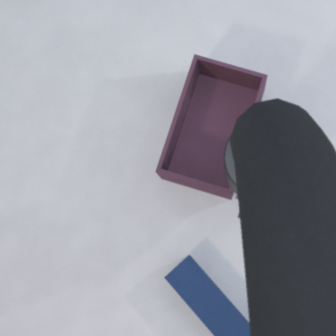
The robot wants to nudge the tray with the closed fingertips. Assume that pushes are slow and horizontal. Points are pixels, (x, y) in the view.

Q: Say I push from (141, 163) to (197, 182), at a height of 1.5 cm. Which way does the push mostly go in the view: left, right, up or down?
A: right

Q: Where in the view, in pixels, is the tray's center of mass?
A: (213, 129)

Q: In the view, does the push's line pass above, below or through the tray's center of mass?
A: Below it

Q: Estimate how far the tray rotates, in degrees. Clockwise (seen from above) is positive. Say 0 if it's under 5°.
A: -28
